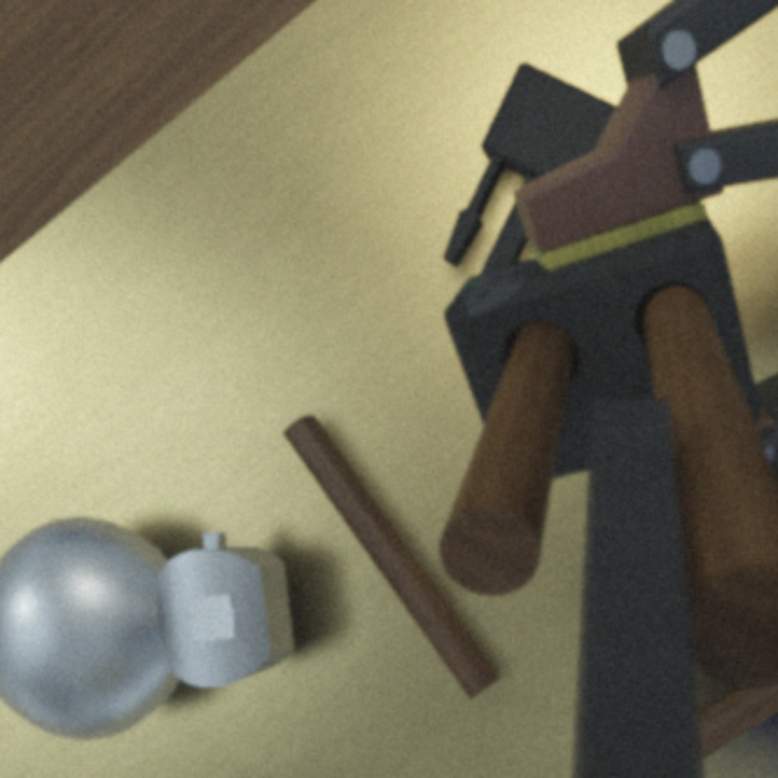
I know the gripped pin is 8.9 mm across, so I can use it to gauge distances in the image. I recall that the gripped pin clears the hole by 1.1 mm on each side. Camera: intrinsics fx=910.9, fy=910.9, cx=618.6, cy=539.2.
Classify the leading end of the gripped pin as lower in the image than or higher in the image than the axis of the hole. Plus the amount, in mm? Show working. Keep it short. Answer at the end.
Tip at (676, 319), hole at (672, 321)
Gap along the axis ≈ 7.2 mm
Pushed straight in, it lands at (673, 307)
Its miss has a component of 14.4 px up in the image
Scale that way ≈ 6.91 px/mm
Offset = 14.4 / 6.91 = 2.1 mm
Final answer: 2.1 mm higher
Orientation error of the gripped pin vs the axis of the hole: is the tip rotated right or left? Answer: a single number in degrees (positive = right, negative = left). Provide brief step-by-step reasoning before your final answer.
Tip at (676, 319)
50 mm back along its center line: (711, 453)
If it were straight, that would be at (709, 453)
The difference has a component of 2.5 px right
At about 11.27 px/mm, that's 2.5 / 11.27 = 0.2 mm
Its tail end leans asin(0.2 / 50) = 0° that way
Final answer: 0
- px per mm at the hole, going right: 6.9
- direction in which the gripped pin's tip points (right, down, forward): [-0.01, -0.45, 0.89]
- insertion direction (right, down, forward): [0.00, -0.45, 0.89]
